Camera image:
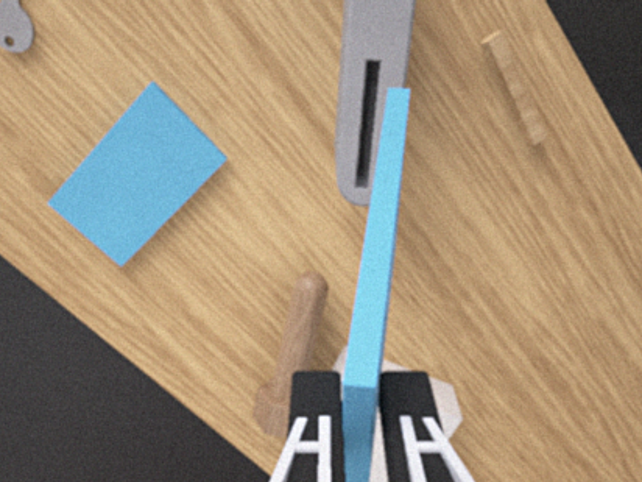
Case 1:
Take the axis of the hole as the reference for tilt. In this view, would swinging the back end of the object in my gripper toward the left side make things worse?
Yes

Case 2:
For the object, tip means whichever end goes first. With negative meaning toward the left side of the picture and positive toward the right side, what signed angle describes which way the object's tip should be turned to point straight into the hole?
-8°

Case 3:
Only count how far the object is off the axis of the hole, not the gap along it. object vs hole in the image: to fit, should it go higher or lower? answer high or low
low

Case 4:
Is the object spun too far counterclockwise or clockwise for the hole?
Counterclockwise

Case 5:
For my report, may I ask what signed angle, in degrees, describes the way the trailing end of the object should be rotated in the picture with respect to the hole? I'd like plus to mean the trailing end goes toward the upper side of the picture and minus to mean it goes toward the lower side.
+20°
